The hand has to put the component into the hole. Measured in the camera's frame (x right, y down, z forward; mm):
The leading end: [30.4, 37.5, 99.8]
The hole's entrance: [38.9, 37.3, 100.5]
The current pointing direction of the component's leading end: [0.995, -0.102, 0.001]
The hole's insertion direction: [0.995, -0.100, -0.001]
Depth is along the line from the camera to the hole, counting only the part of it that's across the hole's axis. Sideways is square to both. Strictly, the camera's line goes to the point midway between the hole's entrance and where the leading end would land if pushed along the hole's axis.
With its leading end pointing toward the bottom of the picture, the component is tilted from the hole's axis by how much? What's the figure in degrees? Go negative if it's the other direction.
0
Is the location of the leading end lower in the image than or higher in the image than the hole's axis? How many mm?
Higher, 0.3 mm
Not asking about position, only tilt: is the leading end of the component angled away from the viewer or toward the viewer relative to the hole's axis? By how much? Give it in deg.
0 deg
